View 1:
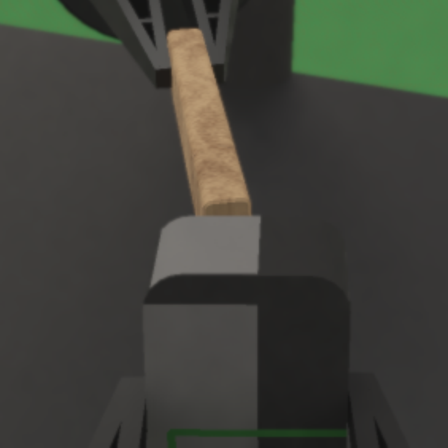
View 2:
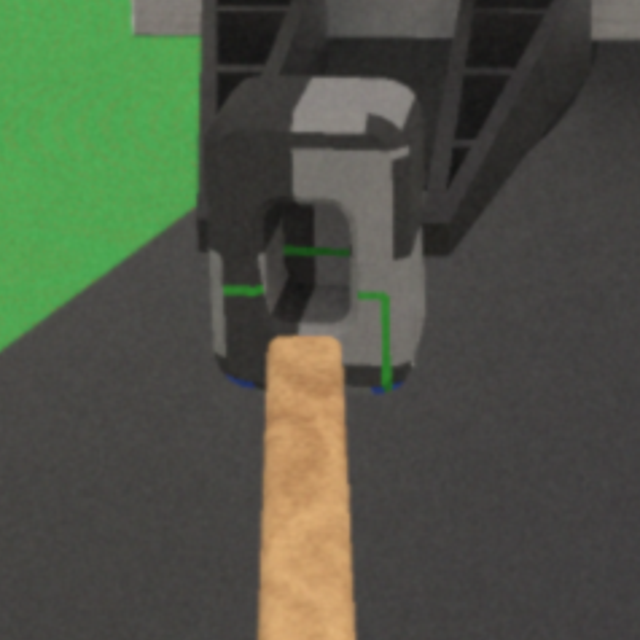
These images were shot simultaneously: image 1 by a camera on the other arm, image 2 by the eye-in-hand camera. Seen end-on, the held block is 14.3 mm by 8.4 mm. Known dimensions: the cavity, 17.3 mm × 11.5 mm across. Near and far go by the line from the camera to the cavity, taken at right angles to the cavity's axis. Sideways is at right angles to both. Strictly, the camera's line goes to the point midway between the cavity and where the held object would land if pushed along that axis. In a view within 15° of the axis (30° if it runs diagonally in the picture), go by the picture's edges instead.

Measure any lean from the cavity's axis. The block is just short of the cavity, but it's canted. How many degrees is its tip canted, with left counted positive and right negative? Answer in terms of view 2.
+9.4°

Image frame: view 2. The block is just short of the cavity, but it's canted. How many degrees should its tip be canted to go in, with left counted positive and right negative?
-9.4°

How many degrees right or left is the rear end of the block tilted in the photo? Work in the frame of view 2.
9.4° right.

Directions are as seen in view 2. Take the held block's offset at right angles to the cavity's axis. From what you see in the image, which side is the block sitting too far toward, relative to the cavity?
The right
